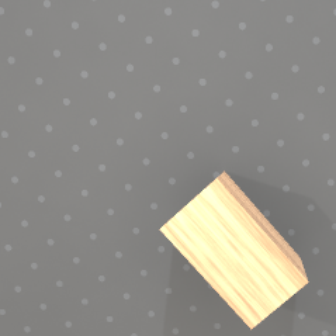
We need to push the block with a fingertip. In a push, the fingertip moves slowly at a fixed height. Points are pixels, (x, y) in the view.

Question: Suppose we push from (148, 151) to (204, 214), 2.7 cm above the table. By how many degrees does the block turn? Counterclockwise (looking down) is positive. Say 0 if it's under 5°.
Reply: 0
